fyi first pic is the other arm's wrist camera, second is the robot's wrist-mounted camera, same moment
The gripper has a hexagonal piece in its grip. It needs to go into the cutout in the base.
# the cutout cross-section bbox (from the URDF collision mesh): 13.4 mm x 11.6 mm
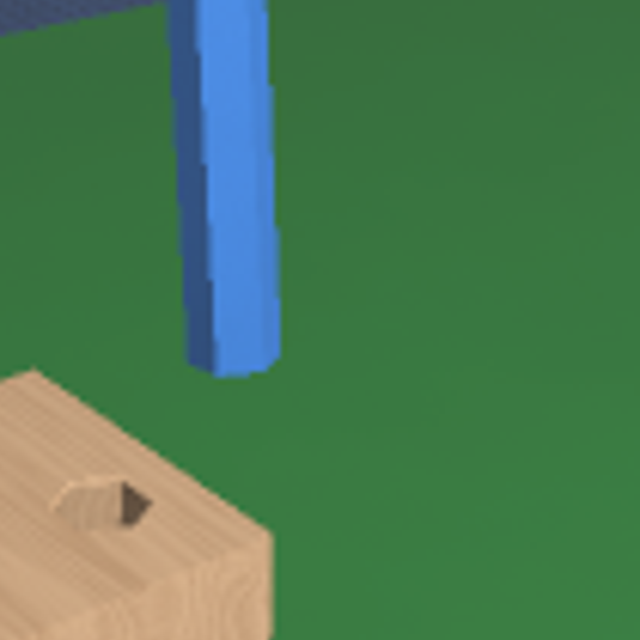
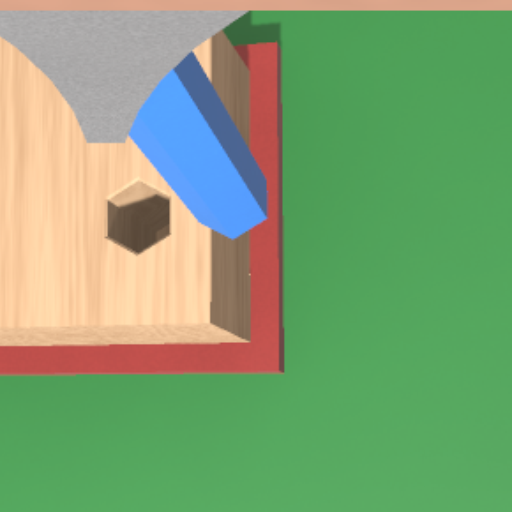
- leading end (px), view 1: [234, 358]
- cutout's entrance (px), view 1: [102, 503]
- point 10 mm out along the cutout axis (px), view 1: [101, 438]
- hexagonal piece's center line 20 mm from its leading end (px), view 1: [227, 220]
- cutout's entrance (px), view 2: [137, 216]
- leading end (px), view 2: [233, 201]
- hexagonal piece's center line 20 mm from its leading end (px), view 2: [205, 161]
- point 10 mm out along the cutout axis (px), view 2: [121, 205]
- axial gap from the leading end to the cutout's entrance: 16.1 mm
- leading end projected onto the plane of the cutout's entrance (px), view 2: [252, 220]
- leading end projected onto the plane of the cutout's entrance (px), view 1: [233, 460]

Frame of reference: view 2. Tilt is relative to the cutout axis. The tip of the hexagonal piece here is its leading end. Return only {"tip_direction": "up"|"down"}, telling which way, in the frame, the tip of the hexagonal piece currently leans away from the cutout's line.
{"tip_direction": "down"}

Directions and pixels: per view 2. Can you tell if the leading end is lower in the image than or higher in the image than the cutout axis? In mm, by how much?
2.0 mm lower

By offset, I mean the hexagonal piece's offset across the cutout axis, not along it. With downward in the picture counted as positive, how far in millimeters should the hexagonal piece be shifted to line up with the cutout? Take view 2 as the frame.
-2.0 mm

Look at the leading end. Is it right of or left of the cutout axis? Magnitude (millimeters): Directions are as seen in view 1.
17.8 mm right

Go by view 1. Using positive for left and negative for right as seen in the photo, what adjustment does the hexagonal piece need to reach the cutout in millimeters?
+17.8 mm
